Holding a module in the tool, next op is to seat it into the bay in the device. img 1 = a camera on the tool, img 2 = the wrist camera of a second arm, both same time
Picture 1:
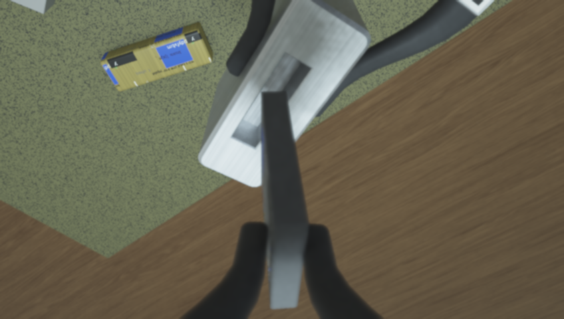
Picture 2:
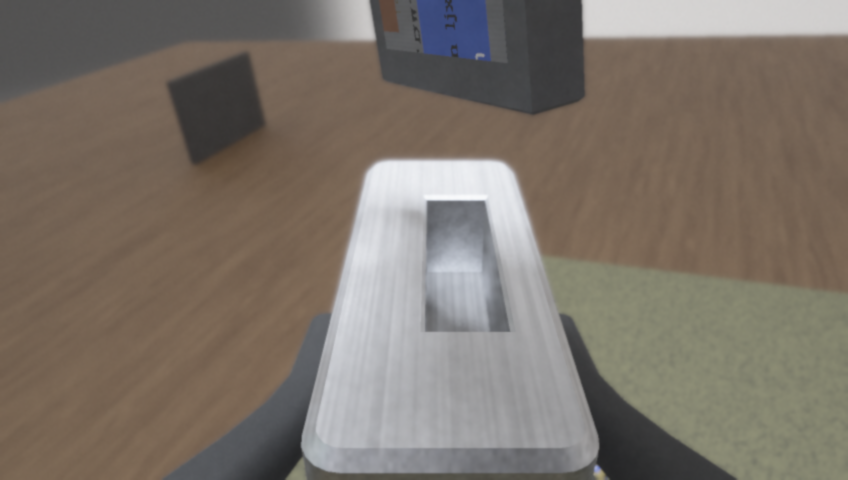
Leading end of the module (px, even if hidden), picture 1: (272,138)
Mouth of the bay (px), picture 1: (269,105)
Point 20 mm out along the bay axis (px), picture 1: (267,137)
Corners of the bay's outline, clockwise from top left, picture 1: (285,53), (311,69), (255,148), (231,137)
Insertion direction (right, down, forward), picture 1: [-0.01, -0.61, 0.79]
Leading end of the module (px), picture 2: (466,90)
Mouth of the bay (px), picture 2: (460,250)
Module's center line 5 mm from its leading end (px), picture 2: (461,49)
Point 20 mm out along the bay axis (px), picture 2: (464,118)
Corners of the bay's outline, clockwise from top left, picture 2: (426,196), (485,196), (510,329), (424,329)
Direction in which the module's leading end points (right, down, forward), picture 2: [0.14, 0.90, 0.42]
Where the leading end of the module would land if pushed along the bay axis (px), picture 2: (461,260)
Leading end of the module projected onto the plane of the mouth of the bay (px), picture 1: (273,99)
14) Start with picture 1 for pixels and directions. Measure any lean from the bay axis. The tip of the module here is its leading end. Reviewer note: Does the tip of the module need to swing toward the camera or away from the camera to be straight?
The tip needs to swing 7° away from the camera.
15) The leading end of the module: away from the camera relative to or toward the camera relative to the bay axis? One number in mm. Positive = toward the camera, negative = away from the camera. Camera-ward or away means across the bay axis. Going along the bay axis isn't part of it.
2.5
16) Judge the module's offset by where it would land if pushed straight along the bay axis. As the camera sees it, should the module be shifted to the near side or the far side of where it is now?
the far side
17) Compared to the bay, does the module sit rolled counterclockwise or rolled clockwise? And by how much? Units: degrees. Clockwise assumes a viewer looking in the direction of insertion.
Counterclockwise, 30°
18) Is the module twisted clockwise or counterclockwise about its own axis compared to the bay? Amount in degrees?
Counterclockwise, 30°
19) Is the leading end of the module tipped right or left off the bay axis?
Left
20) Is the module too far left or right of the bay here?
right
